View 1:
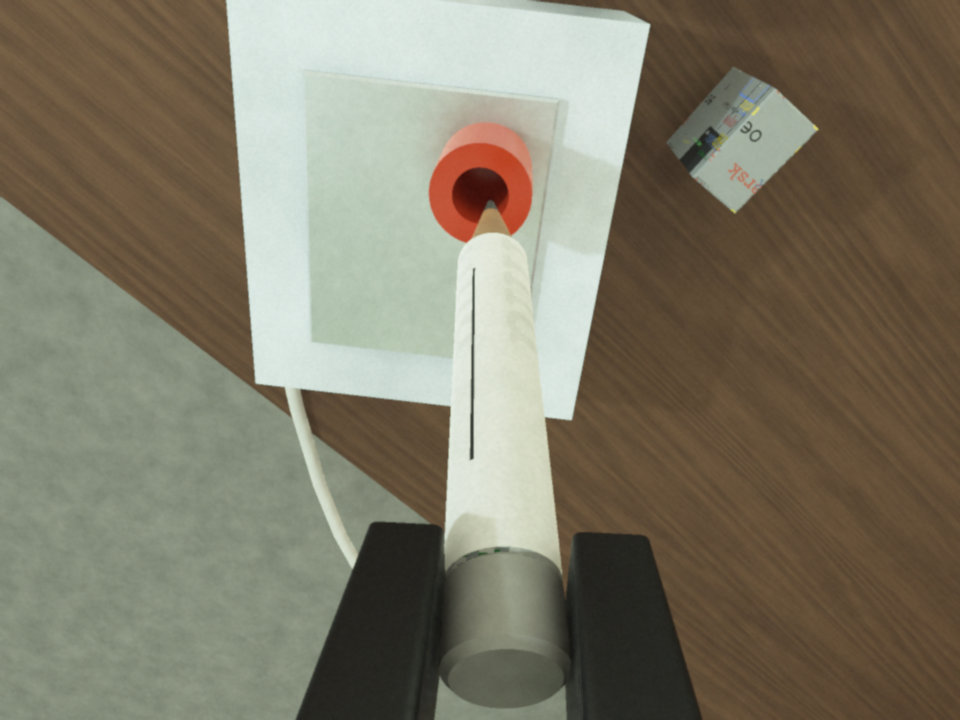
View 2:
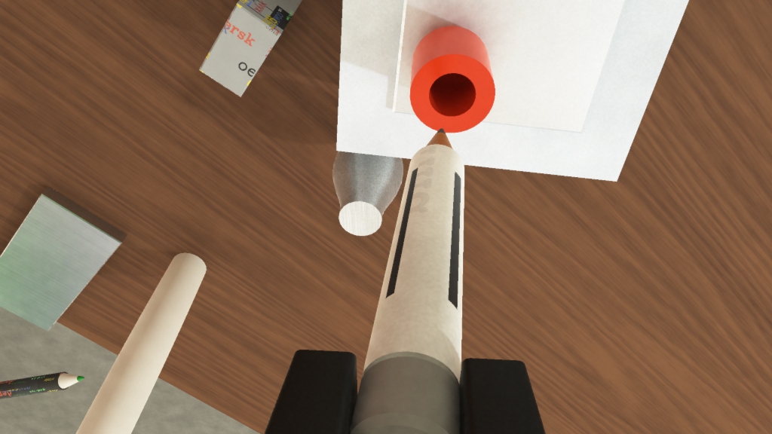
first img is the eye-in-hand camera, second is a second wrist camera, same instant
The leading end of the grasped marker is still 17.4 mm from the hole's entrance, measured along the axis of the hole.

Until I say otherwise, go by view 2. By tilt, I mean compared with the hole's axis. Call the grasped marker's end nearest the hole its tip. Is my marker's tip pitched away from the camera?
Yes.

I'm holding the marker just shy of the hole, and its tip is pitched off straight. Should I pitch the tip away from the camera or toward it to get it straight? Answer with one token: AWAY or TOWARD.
TOWARD

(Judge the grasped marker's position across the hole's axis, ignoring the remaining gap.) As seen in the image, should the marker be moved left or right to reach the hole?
Right

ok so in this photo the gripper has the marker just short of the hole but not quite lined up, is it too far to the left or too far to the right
too far to the left

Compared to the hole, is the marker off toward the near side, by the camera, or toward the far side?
Toward the far side, 3 mm.

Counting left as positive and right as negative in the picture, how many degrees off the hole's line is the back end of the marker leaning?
3°

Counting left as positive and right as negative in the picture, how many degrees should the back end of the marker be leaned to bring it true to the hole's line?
-3°

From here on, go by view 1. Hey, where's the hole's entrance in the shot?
[480, 195]

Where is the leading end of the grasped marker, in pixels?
[490, 203]

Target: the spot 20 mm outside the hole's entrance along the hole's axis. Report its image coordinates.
[475, 220]

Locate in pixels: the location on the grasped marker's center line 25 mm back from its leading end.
[492, 254]

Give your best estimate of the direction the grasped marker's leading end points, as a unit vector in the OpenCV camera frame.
[0.00, -0.61, 0.79]

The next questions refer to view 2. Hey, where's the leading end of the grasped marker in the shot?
[441, 130]

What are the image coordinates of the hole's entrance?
[452, 95]

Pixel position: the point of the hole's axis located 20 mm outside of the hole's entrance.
[454, 124]

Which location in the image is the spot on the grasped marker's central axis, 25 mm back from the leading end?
[437, 163]

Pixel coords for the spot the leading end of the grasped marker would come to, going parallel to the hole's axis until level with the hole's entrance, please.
[440, 104]

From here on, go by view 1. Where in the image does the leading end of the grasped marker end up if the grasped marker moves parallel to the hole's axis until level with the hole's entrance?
[493, 183]
